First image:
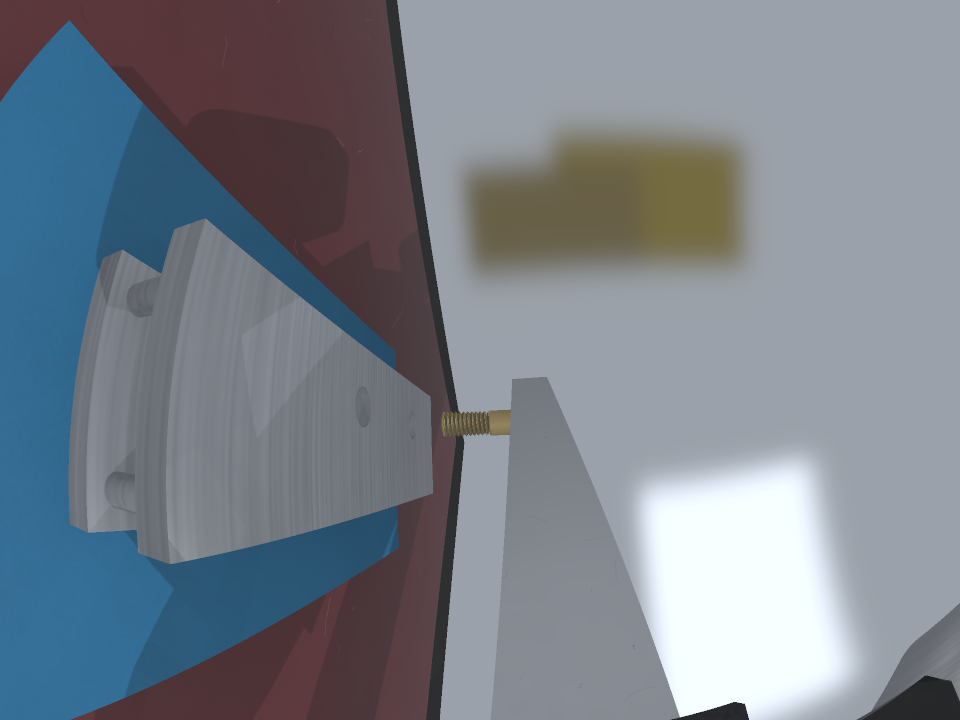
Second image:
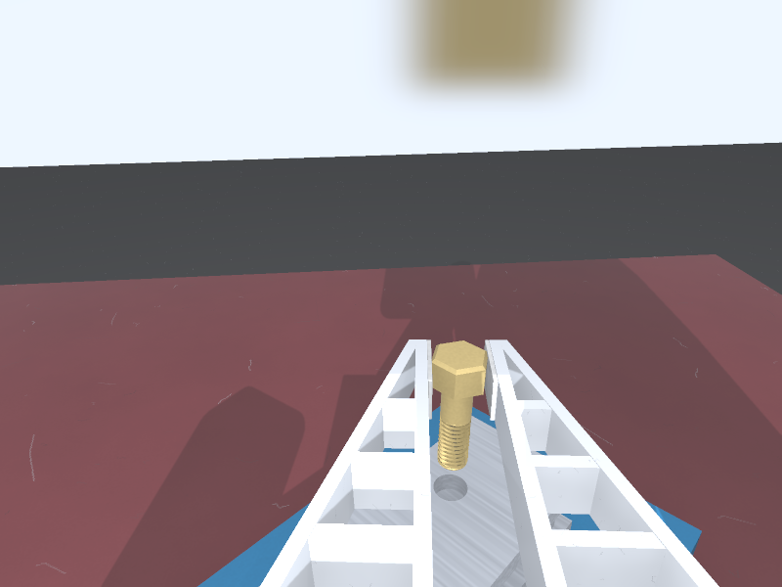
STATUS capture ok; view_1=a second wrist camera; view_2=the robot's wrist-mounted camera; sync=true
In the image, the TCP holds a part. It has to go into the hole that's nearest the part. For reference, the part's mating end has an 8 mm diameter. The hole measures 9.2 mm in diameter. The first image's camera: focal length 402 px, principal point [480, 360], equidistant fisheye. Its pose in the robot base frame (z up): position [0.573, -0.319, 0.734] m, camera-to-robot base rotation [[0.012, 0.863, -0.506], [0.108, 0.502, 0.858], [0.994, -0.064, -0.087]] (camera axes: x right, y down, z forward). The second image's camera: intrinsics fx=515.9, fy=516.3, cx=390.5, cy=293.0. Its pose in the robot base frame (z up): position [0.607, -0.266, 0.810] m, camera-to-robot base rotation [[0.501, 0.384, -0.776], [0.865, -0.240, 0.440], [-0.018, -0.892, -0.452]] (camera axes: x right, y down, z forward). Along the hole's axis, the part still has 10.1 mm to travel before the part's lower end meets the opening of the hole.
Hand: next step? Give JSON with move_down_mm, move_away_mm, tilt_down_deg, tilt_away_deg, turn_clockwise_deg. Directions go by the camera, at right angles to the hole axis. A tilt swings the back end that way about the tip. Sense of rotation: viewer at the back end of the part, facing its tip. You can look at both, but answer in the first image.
{"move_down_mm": -0.2, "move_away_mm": 0.1, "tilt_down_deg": -1, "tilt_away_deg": -1, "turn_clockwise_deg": 0}
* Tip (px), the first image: [443, 424]
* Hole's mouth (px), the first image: [412, 424]
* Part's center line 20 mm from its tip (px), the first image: [507, 422]
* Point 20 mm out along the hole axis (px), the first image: [475, 422]
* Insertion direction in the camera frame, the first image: [-0.99, 0.06, 0.09]
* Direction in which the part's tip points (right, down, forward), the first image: [-1.00, 0.05, 0.08]
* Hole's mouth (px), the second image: [450, 487]
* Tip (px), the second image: [452, 459]
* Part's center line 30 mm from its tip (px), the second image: [459, 364]
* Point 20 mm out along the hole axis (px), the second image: [453, 429]
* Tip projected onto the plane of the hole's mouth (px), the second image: [450, 487]
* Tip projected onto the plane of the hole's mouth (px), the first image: [412, 425]
